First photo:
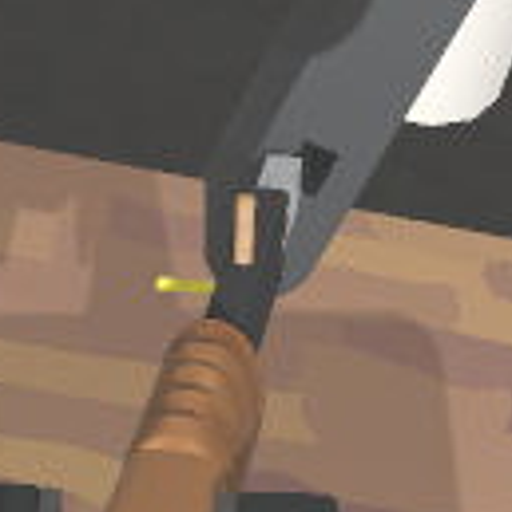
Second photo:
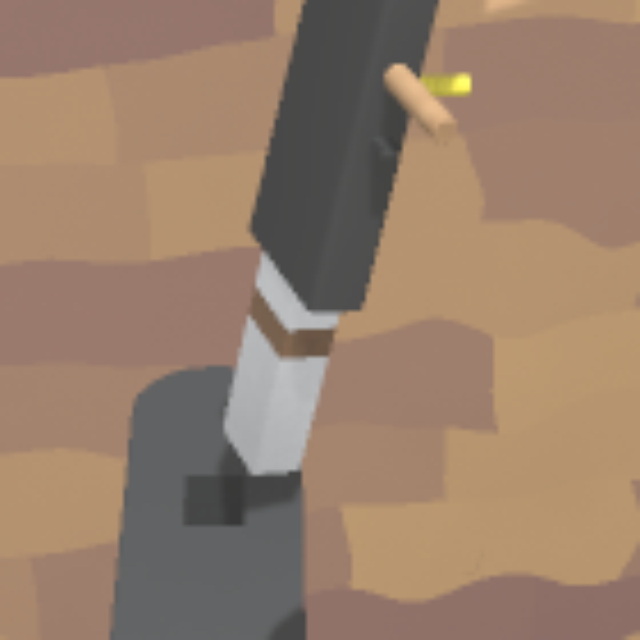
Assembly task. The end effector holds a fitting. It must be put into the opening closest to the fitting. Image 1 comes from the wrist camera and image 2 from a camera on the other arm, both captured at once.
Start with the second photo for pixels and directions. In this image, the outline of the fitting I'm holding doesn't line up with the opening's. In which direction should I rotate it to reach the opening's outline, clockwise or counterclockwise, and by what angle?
Clockwise, 24°.
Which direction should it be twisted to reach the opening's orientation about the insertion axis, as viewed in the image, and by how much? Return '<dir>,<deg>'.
clockwise,24
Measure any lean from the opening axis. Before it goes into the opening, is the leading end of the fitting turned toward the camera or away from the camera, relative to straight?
away
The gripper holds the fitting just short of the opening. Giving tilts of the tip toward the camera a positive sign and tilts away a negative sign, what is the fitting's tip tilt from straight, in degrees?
-2°
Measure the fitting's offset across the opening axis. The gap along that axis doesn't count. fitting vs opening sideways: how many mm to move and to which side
3 mm, left
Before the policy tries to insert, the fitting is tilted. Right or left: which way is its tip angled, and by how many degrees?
Left, 12 degrees
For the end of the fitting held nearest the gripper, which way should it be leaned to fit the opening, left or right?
left
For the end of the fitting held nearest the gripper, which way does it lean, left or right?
right
